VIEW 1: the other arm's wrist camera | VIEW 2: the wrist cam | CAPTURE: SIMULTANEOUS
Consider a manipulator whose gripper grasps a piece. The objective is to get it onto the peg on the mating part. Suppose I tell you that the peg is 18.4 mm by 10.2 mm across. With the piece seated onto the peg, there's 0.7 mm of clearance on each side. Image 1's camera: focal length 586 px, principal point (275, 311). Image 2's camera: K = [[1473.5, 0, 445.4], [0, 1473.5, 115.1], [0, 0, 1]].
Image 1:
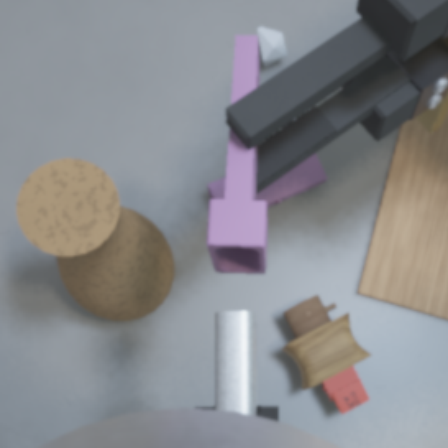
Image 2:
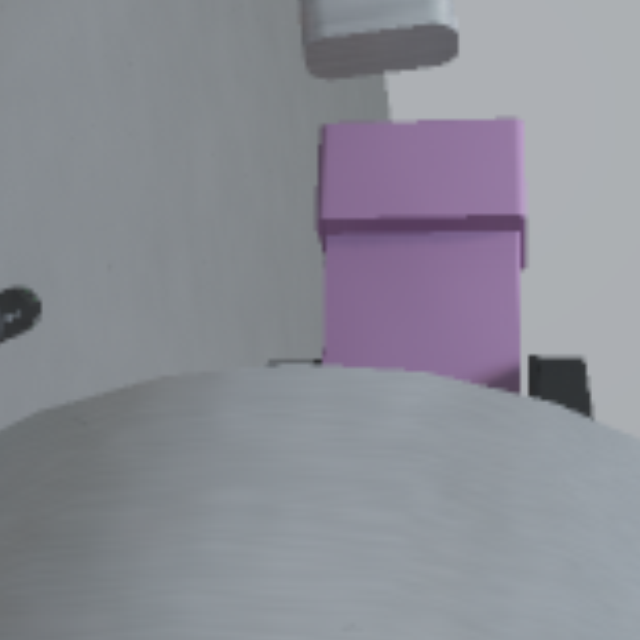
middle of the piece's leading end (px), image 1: (238, 260)
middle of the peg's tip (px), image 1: (236, 315)
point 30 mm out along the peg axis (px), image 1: (235, 206)
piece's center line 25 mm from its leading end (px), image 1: (242, 173)
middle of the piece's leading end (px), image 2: (425, 150)
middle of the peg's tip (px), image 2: (381, 52)
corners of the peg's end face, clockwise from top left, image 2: (299, 40), (456, 19), (460, 63), (310, 82)
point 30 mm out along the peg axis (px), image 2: (409, 286)
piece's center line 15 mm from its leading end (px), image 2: (424, 271)
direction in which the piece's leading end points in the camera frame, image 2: [0.00, -0.86, 0.50]
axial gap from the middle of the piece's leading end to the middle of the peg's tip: 14.1 mm
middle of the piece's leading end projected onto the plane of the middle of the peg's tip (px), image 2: (411, 45)
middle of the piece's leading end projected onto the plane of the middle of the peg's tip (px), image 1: (238, 314)
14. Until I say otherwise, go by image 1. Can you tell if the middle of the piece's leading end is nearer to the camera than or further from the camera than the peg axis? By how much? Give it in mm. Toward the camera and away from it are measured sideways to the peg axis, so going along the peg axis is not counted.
3.7 mm nearer
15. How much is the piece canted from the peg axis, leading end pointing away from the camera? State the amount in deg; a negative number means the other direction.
-6.7
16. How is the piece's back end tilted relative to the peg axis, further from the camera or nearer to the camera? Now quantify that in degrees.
6.7° further
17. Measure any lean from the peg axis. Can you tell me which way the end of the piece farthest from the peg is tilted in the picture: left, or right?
Right
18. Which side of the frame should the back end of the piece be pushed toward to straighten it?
Left
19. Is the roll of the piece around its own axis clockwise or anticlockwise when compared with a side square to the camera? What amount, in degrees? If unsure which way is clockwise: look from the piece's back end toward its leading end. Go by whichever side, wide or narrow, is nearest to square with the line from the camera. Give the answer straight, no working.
4.4° clockwise
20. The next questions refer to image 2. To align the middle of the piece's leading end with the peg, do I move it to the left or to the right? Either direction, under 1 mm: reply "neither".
left
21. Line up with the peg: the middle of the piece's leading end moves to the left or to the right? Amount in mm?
3.6 mm left
